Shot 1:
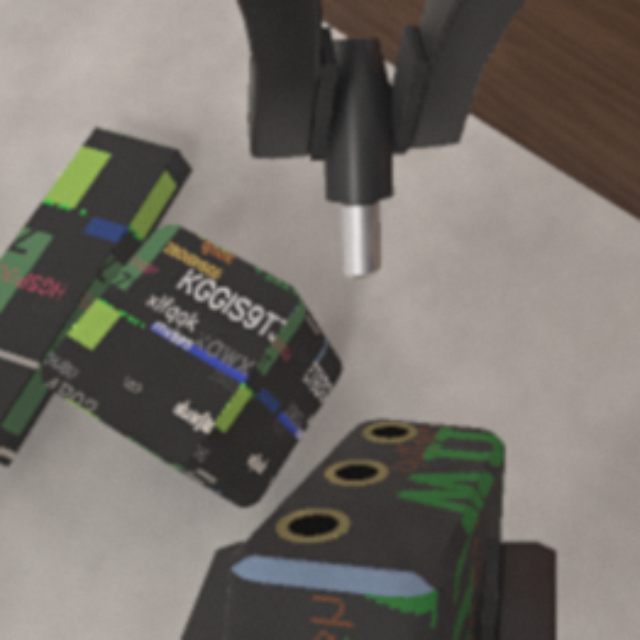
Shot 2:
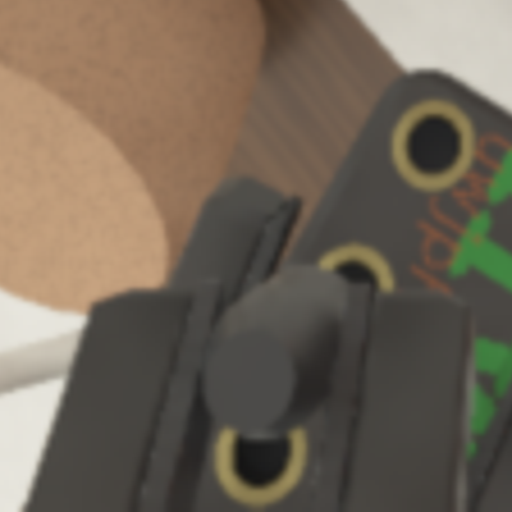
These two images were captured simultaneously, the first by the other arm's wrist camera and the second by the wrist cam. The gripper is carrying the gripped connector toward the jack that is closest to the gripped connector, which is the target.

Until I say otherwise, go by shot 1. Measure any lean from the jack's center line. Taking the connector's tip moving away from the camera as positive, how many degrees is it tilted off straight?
5°
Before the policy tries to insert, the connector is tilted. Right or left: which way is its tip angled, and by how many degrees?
Right, 5 degrees
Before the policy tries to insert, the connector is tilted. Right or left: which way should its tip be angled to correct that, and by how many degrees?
Left, 5 degrees
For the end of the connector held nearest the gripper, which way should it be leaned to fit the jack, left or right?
right
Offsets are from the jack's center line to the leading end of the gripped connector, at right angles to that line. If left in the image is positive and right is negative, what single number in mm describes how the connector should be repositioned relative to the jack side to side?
-1.1 mm
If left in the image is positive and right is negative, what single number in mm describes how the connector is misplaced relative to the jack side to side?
+1.1 mm
